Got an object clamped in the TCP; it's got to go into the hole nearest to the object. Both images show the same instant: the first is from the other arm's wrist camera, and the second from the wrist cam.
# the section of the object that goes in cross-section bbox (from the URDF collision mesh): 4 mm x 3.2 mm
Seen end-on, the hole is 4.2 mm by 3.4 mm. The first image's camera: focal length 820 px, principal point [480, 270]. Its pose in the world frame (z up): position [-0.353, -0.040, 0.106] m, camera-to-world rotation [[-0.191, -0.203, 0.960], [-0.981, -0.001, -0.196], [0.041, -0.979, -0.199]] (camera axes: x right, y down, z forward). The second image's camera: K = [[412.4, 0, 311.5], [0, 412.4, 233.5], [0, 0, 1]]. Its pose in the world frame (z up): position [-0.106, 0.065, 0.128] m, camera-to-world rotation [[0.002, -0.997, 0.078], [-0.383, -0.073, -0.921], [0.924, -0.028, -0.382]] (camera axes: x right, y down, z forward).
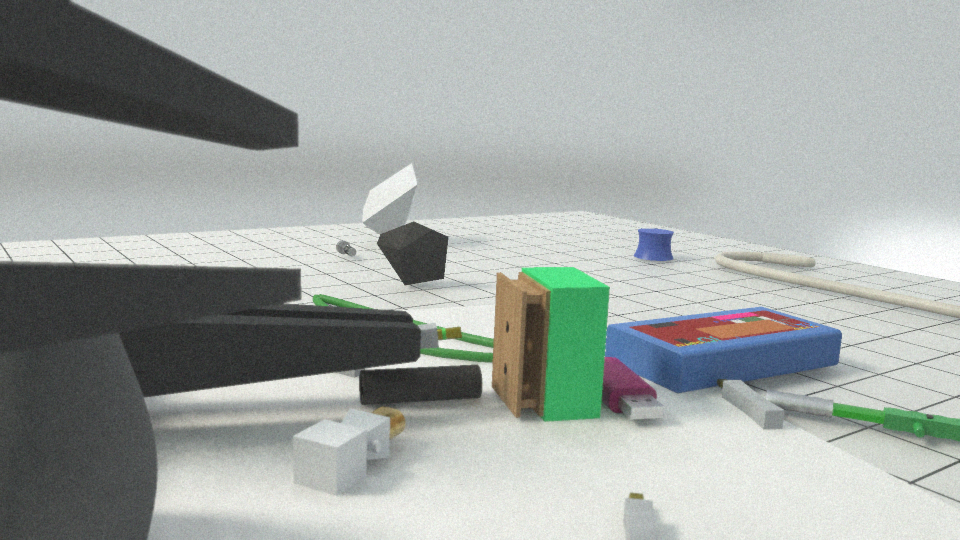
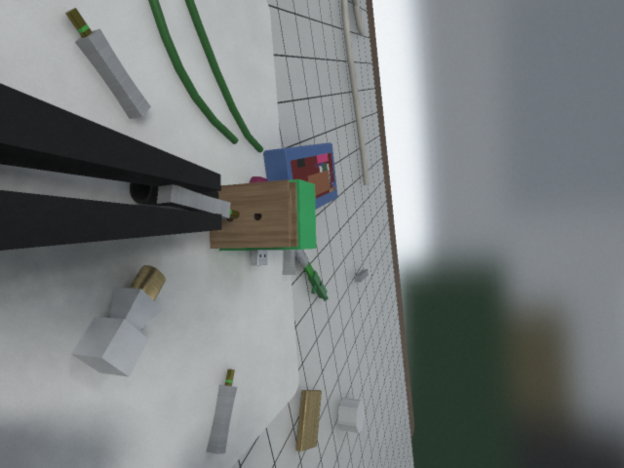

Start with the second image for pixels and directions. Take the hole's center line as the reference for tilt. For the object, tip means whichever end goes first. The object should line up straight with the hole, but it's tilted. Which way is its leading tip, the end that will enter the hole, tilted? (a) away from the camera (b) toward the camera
b
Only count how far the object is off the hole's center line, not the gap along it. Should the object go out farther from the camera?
No
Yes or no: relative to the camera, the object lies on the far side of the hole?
Yes
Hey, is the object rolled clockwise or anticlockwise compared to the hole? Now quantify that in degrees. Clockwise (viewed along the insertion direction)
Unclear from this view: probably between 22° clockwise and 7° anticlockwise. I'd look again from closer, or from another side.
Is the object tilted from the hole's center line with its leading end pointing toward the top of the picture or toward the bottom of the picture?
down
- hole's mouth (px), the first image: [507, 326]
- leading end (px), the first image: [461, 332]
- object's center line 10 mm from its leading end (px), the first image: [432, 335]
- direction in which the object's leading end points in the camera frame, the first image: [0.99, -0.11, 0.09]
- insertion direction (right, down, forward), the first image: [0.97, -0.01, 0.26]
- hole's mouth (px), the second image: [257, 216]
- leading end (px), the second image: [236, 214]
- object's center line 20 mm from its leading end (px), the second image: [203, 205]
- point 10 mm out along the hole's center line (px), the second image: [246, 215]
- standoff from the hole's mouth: 16.6 mm
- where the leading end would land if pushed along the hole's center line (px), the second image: [255, 216]
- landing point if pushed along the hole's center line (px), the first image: [507, 330]
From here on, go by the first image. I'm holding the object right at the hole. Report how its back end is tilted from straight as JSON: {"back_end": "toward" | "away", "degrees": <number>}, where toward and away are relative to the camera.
{"back_end": "away", "degrees": 10}
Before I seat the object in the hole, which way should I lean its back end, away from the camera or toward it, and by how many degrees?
Toward the camera, by 10 degrees.
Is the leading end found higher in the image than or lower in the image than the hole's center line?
lower
